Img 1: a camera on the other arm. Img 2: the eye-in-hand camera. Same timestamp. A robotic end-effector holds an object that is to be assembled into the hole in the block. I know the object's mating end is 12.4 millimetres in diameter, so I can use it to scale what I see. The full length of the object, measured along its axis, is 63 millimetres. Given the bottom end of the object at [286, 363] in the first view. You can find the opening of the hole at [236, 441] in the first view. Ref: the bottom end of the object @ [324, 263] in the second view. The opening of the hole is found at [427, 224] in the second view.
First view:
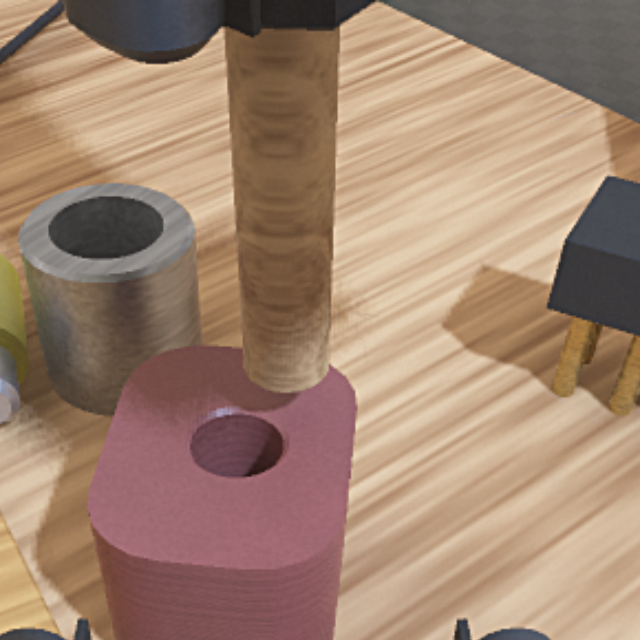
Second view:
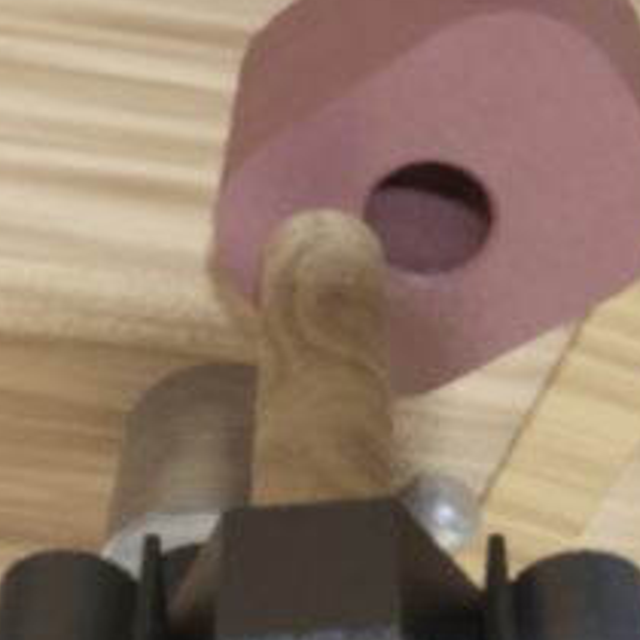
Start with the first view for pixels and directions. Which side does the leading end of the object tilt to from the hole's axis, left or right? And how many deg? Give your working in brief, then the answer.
Leading end at [286, 363]
30 mm back along its center line: [283, 159]
If it were straight, that would be at [291, 154]
The difference has a component of 7.3 px left
At about 8.37 px/mm, that's 7.3 / 8.37 = 0.9 mm
Its tail end leans asin(0.9 / 30) = 2° that way, so its leading end points right
Final answer: 2° right
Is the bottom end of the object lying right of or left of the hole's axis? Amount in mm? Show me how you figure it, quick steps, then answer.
Leading end at [286, 363], hole at [236, 441]
Gap along the axis ≈ 7.8 mm
Pushed straight in, it lands at [285, 406]
Its miss has a component of 49.1 px right
Scale that way ≈ 6.69 px/mm
Offset = 49.1 / 6.69 = 7.3 mm
Final answer: 7.3 mm right
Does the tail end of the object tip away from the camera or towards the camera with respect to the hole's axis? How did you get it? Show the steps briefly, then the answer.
If it were straight, the object would be seen about 53° from end-on
It's seen about 51° from end-on
Its tail end leans 53 - 51 = 2° towards the camera, so its leading end points away from the camera
Final answer: Towards
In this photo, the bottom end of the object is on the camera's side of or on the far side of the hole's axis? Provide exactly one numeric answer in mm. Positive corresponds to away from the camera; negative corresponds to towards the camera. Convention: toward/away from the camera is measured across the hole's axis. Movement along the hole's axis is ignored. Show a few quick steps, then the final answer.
The first view: leading end at [286, 363], hole at [236, 441]
The second view: leading end at [324, 263], hole at [427, 224]
Let g be the gap along the axis, d the offset away from the first view's camera, and s the offset to the right in the first view
s ≈ 7.3 mm
In the first view it looks 10.8 mm out along the axis: 0.75 g + 0.66 d - 0.02 s = 10.8
In the second view it looks -10.7 mm across the axis (right is positive): -0.76 d - 0.65 s = -10.7
Solving: g = 7.7 mm, d = 7.8 mm
Final answer: 7.8
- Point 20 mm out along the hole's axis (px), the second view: [428, 336]
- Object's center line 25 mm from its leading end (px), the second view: [324, 417]
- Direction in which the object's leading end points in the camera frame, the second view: [0.00, -0.71, 0.70]
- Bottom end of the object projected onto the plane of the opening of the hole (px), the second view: [327, 222]
